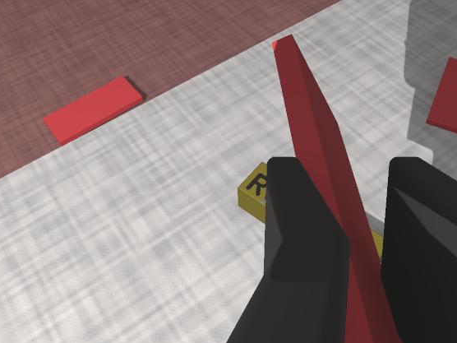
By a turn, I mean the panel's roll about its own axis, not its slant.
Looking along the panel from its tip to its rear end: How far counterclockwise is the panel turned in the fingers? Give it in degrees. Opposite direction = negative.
-29
